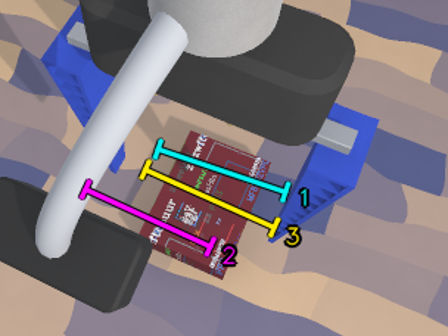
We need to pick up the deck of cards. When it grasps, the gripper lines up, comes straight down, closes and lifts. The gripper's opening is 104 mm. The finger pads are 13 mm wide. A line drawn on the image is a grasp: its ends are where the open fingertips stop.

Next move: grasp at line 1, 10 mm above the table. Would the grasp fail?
No.
